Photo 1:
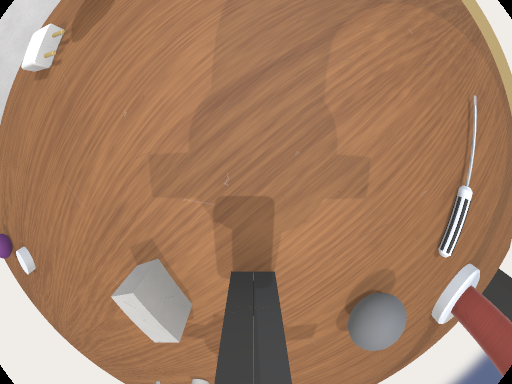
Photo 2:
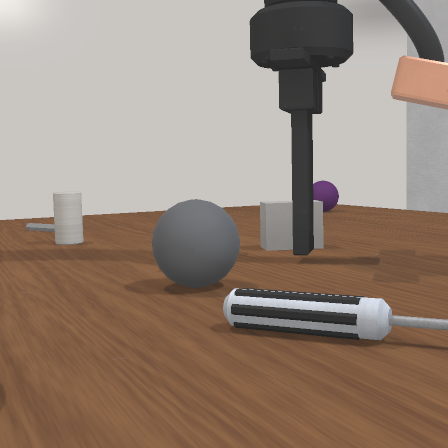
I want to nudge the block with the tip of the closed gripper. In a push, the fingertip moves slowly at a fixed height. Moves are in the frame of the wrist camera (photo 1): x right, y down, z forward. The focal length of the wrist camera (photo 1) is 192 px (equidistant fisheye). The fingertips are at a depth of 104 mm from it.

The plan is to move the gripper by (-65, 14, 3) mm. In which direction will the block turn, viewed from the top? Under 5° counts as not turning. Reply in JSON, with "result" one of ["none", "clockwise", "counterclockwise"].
{"result": "counterclockwise"}

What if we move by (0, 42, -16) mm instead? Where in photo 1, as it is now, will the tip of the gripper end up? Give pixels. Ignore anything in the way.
(253, 347)
